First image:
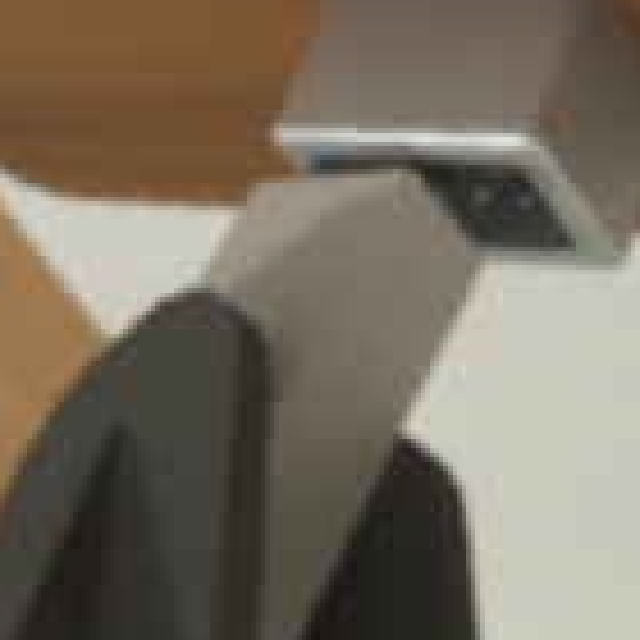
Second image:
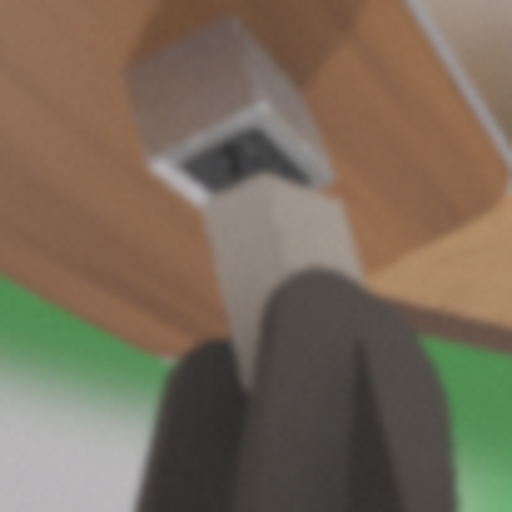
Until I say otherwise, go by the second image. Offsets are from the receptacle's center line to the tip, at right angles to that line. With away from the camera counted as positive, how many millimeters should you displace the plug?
-4.9 mm
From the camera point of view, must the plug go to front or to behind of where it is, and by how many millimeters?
To front, 4.9 mm
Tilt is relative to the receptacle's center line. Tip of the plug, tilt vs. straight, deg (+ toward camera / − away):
5.7°
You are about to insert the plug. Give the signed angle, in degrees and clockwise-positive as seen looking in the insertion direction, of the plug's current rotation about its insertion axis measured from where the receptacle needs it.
-13.0°
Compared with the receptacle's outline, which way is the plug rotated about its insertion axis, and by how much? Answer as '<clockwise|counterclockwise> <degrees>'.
counterclockwise 13.0
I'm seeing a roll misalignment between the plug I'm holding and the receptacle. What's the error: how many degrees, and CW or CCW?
13.0° CCW
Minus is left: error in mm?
1.4 mm
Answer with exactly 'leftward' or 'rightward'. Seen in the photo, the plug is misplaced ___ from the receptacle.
rightward
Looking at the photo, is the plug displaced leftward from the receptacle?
No
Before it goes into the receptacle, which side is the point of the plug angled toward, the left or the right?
It's angled toward the right.
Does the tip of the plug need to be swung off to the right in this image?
No.
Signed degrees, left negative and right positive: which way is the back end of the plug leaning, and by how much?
-5.7°
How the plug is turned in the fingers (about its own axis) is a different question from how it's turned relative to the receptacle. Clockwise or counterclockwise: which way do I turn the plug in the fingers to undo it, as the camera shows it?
counterclockwise
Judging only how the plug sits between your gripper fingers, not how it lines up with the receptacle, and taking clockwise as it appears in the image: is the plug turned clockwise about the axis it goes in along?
Yes
